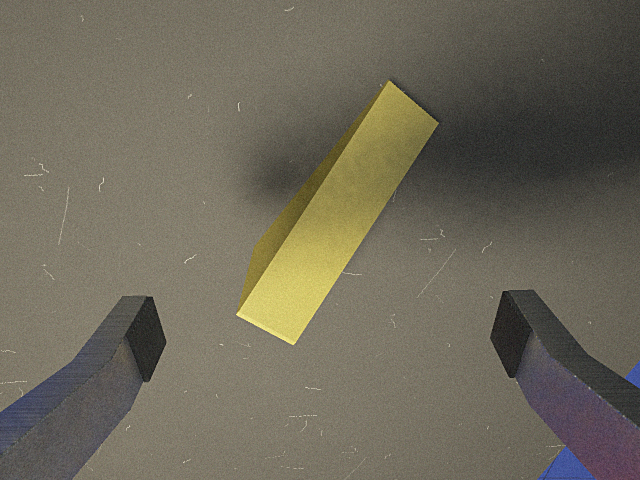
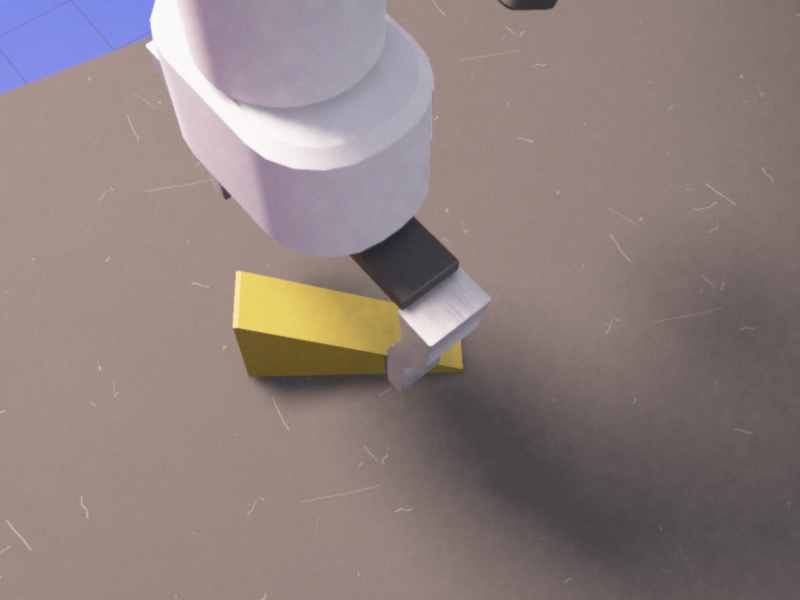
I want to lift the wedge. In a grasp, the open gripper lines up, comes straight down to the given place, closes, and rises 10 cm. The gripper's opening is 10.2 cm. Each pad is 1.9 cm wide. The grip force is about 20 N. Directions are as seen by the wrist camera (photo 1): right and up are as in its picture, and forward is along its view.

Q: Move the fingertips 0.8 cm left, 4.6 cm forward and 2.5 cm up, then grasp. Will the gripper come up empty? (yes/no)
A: no
